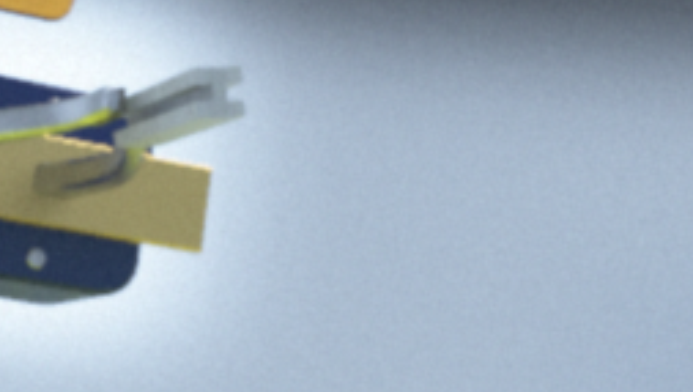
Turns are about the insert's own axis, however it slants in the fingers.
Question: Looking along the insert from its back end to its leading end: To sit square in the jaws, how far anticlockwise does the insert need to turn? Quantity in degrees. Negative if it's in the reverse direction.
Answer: 13
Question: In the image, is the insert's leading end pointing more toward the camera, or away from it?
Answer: toward
